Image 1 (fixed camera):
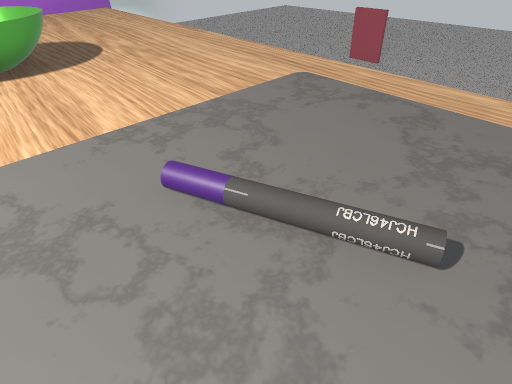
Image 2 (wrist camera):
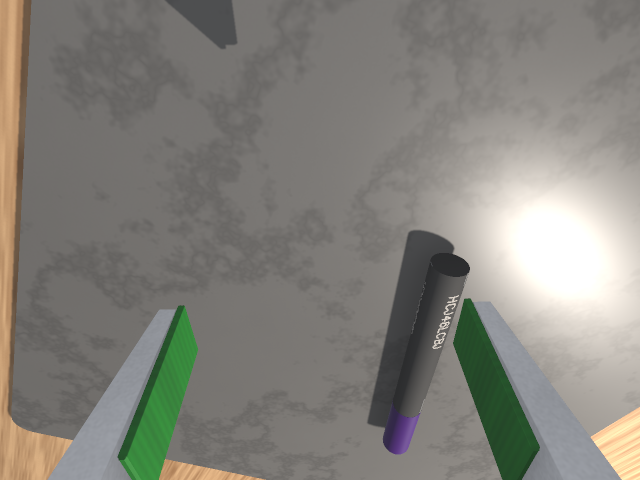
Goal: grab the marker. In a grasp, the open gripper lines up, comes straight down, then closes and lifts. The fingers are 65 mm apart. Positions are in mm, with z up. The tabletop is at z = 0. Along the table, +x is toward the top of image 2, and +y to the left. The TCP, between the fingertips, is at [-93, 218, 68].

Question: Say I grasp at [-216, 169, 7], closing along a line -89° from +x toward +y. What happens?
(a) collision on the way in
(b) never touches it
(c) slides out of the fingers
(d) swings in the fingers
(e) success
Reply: e
